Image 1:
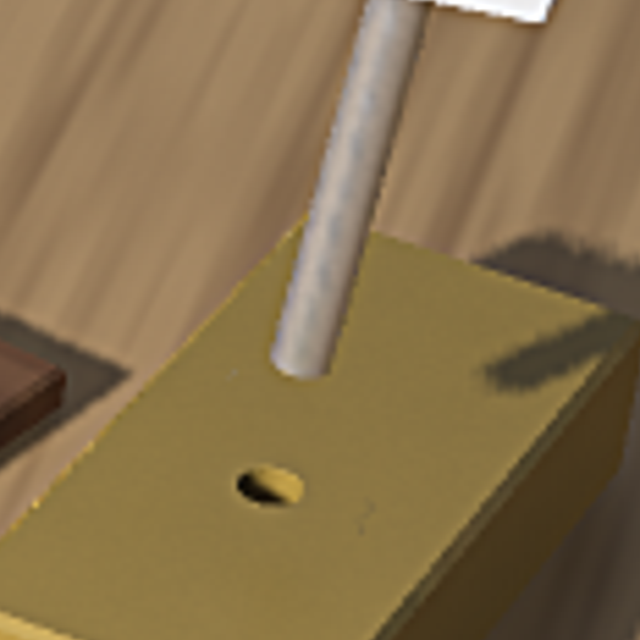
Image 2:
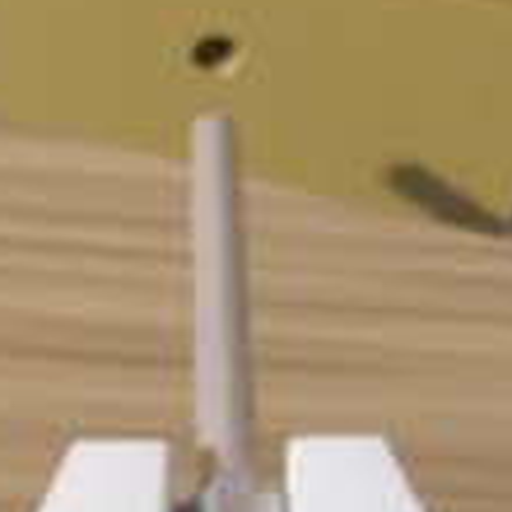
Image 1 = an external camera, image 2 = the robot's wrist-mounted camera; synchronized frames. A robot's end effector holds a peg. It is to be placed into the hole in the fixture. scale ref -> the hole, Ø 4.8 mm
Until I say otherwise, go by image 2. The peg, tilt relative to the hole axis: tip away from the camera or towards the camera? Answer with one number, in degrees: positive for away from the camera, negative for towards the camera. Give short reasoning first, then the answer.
If it were straight, the peg would be seen about 38° from end-on
It's seen about 44° from end-on
Its tail end leans 44 - 38 = 6° away from the camera, so its tip points towards the camera
Answer: -6

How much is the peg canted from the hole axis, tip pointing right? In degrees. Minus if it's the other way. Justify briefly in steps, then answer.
Tip at (216, 128)
30 mm back along its center line: (225, 403)
If it were straight, that would be at (218, 377)
The difference has a component of 7.7 px right
At about 12.97 px/mm, that's 7.7 / 12.97 = 0.6 mm
Its tail end leans asin(0.6 / 30) = 1° that way, so its tip points left
Answer: -1

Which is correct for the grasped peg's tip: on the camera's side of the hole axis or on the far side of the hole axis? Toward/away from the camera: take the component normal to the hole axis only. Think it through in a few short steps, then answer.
Image 2: tip at (216, 128), hole at (216, 55)
Image 1: tip at (300, 364), hole at (270, 486)
Let g be the gap along the axis, d the offset away from image 2's camera, and s the offset to the right in image 2
s ≈ 0.0 mm
In image 2 it looks 7.1 mm out along the axis: 0.58 g + 0.82 d = 7.1
In image 1 it looks 9.2 mm out along the axis: 0.83 g - 0.02 d + 0.55 s = 9.2
Solving: g = 11.1 mm, d = 0.8 mm
Answer: Far side
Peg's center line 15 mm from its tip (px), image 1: (348, 190)
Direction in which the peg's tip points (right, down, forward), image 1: [-0.16, 0.78, 0.60]
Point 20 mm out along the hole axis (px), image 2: (217, 184)
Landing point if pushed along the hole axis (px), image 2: (215, 61)
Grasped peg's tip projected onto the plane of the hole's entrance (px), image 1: (281, 488)

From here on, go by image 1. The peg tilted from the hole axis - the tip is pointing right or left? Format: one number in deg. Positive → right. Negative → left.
-6
